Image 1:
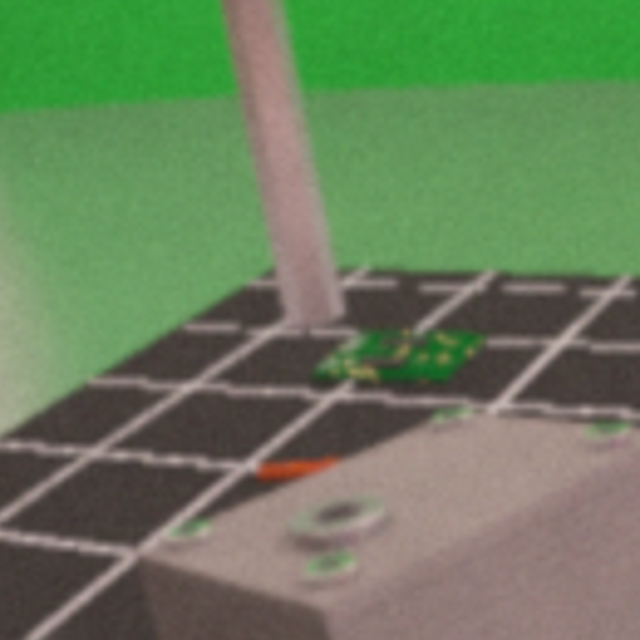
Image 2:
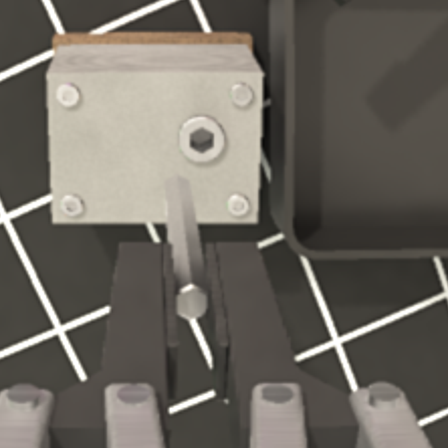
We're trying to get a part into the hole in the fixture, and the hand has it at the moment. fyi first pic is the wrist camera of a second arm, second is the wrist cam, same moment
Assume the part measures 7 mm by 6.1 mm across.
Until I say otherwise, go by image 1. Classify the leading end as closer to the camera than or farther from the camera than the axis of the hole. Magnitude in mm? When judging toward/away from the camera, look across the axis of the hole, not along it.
8.5 mm farther
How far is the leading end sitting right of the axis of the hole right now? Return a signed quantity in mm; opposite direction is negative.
3.0
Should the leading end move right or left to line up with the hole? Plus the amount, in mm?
3.0 mm left
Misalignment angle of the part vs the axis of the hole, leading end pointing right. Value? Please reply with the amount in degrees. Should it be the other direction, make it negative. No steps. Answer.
-1
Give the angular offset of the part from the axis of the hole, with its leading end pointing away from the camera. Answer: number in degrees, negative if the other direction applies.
2
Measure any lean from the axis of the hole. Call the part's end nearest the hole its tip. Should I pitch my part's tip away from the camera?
No.
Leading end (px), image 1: (317, 321)
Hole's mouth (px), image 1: (336, 513)
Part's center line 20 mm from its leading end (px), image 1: (282, 157)
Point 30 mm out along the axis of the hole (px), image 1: (277, 265)
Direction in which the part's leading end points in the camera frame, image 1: [0.17, 0.94, 0.30]
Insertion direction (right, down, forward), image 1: [0.19, 0.94, 0.27]
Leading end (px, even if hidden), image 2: (176, 187)
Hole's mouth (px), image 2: (201, 140)
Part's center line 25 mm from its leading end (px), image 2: (181, 222)
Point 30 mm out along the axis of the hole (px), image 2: (209, 177)
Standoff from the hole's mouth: 21.2 mm
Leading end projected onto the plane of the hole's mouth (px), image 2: (173, 160)
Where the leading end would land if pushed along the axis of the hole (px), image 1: (356, 487)
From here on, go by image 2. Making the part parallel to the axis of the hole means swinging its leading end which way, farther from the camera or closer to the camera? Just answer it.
Closer
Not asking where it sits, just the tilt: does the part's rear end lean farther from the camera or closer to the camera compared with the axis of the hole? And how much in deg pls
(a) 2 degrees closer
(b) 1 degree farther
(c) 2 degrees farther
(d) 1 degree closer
a
